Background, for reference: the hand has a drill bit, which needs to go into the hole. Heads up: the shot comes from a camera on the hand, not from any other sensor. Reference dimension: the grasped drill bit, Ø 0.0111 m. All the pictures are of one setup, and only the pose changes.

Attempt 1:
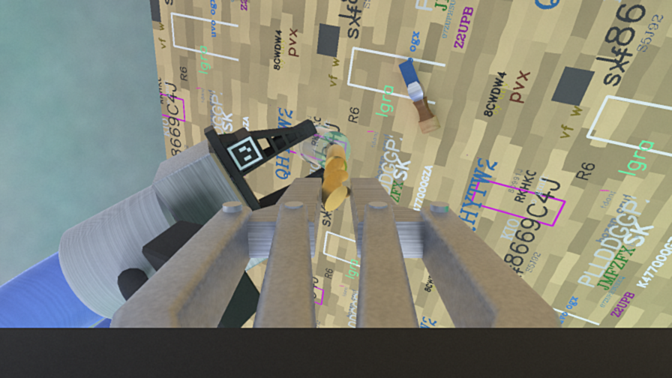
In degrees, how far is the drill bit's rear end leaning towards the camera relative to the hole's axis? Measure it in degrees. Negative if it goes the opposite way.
+23.3

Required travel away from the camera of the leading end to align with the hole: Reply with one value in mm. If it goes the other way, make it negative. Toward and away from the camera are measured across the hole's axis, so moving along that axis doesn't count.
+4

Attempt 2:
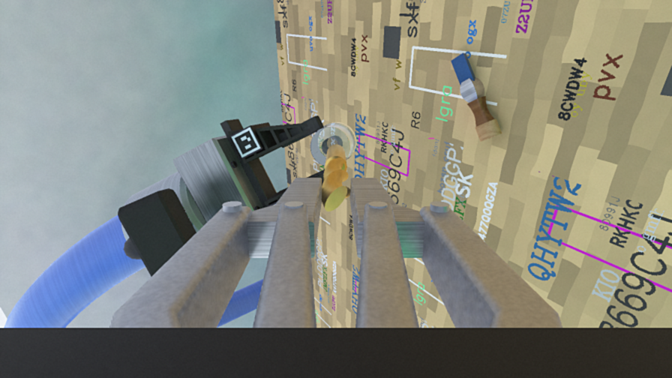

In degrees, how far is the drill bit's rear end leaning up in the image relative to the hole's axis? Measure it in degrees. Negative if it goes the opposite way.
-2.1

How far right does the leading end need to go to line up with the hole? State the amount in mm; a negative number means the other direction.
-5

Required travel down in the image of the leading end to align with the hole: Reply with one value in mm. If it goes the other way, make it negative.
-3

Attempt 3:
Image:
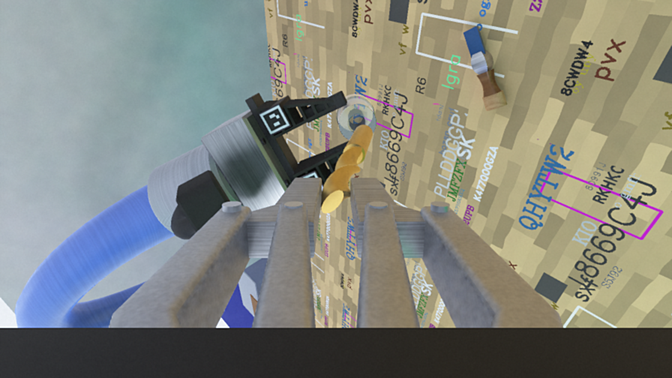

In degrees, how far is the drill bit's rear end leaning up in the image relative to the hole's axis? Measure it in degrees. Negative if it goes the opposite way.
-0.1

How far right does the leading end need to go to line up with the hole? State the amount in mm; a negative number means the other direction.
-2

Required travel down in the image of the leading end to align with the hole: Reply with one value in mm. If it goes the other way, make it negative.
0
